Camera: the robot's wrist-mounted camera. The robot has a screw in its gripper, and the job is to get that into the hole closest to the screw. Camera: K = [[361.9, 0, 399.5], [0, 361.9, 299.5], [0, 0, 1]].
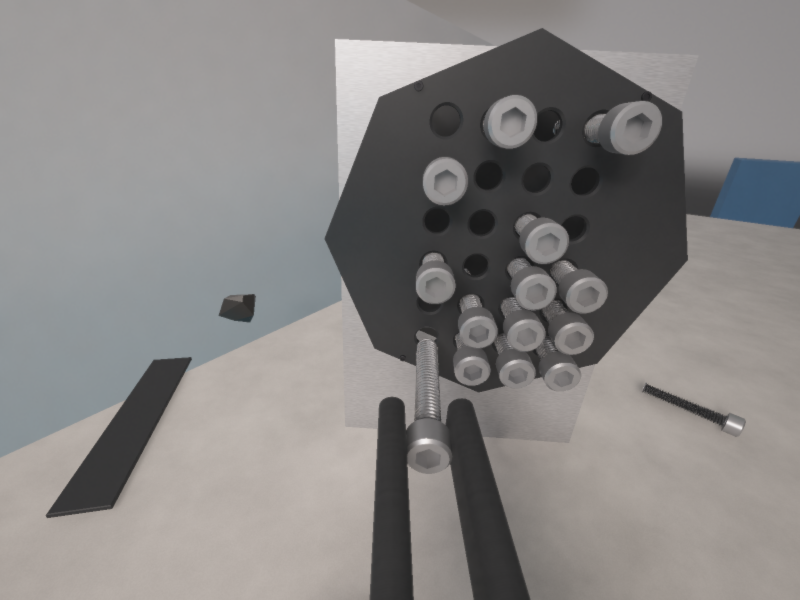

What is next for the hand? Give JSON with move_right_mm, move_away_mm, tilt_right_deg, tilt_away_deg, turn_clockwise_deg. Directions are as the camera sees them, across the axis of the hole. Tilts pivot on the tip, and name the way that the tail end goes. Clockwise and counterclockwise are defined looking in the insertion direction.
{"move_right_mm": 0.0, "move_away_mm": -0.3, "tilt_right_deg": 1, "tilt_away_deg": 0, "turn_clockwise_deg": 0}
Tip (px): (427, 346)
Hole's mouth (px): (426, 337)
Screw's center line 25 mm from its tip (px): (427, 373)
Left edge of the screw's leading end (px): (417, 346)
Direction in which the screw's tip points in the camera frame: [0.06, -0.43, 0.90]
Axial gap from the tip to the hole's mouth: 9 mm
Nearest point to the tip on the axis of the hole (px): (427, 346)
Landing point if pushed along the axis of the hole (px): (426, 338)
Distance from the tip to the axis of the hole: 0 mm
